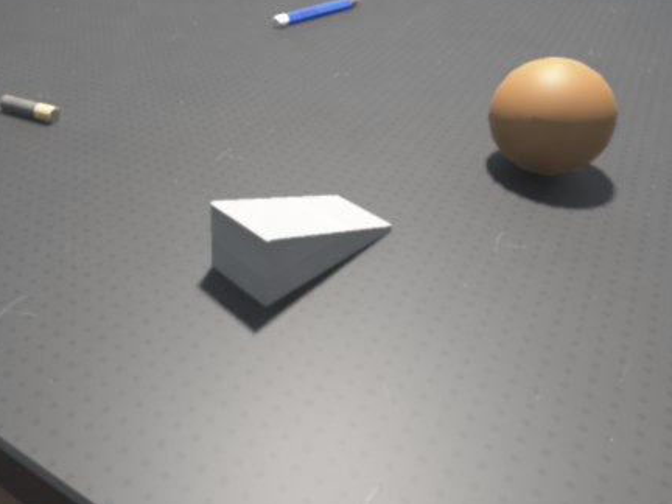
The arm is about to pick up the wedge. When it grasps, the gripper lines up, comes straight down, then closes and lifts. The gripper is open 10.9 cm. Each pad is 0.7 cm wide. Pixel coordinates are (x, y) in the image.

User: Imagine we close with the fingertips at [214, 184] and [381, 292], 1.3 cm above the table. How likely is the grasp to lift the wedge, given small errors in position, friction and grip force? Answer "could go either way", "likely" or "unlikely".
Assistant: likely
